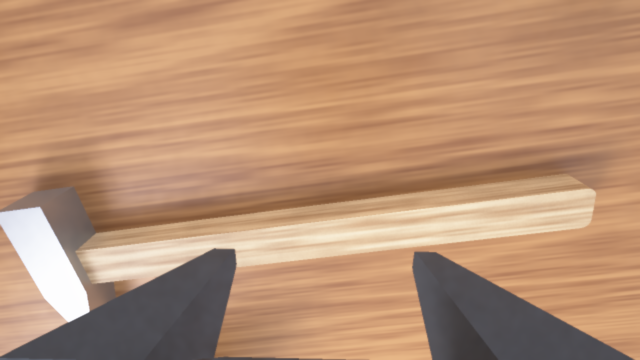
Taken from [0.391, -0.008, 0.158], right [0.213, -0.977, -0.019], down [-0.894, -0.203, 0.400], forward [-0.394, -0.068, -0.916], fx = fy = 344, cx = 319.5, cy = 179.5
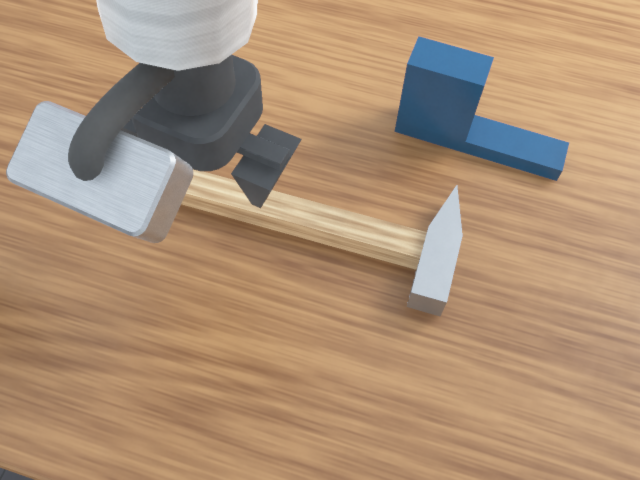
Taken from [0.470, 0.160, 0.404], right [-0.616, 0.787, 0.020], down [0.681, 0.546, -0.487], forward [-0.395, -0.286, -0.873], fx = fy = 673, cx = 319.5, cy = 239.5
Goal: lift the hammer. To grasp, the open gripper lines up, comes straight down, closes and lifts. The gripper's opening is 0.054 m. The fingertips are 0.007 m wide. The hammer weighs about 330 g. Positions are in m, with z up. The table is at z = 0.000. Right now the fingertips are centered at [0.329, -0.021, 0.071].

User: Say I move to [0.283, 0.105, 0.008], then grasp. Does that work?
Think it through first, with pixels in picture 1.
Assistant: Open fingertips: [7, 206] and [113, 208]
Their height above the table: 0.008 m
Way in: clear.
The fingers overlap it by 0.014 m from their tips.
Width at the pads: 0.024 m
Once gripped, the pads press on it head-on.
Weight: about 330 g
Center of mass: [106, 254], 0.037 m horizontally from the middle of where it's gripped
The pads can hold that.
Answer: Yes
